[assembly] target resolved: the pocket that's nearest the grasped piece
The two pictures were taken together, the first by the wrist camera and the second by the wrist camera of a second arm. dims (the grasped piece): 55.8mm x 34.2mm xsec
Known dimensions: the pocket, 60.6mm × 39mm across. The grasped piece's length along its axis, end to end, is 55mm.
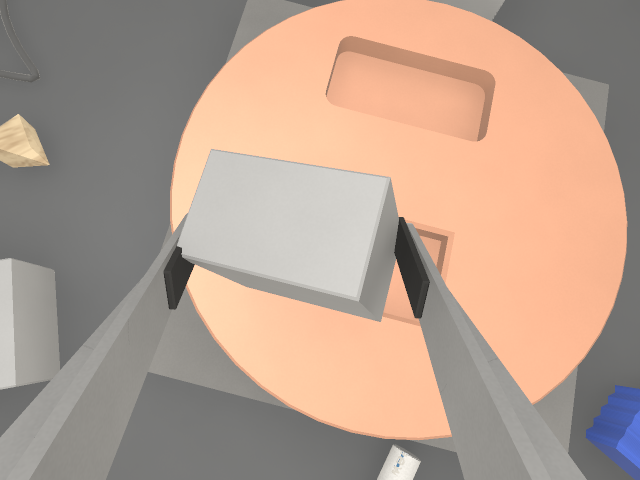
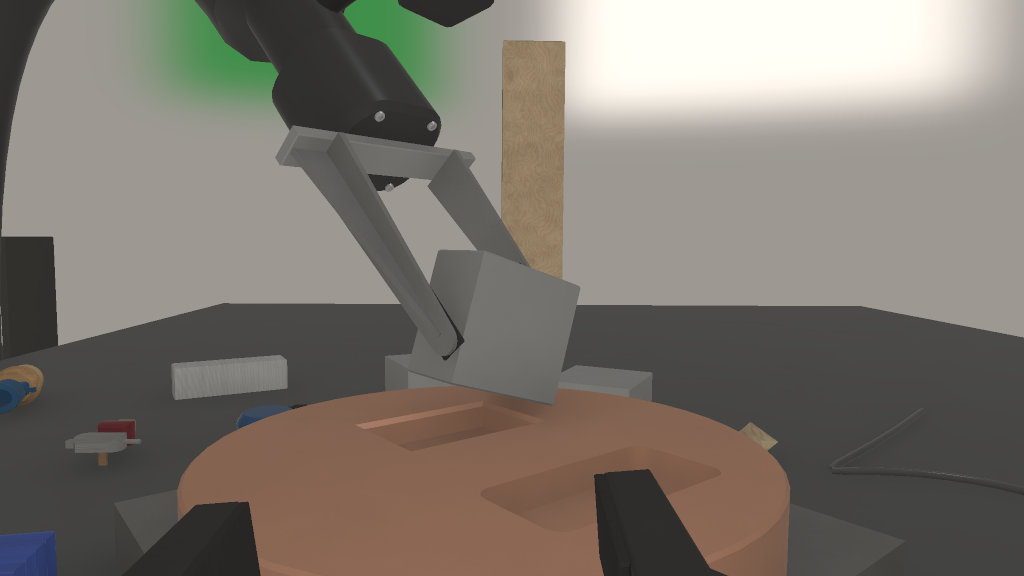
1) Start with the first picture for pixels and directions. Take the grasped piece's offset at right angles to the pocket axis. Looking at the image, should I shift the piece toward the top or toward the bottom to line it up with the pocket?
Shift it toward the top of the image.

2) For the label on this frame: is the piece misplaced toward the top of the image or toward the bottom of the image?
Bottom

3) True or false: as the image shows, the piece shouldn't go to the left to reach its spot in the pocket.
True

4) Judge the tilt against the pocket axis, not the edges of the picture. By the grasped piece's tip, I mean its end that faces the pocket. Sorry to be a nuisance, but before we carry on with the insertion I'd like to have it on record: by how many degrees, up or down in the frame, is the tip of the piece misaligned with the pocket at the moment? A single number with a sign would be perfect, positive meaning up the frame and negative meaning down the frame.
-4°

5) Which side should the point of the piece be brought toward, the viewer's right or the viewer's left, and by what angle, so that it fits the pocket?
The viewer's left, 17°

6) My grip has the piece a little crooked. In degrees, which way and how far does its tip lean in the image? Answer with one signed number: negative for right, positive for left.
-17°

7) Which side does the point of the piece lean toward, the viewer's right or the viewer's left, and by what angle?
The viewer's right, 17°

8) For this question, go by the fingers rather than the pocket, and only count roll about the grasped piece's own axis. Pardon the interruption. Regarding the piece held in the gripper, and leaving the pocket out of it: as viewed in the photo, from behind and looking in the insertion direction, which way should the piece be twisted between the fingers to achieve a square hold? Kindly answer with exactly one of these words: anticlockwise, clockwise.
anticlockwise
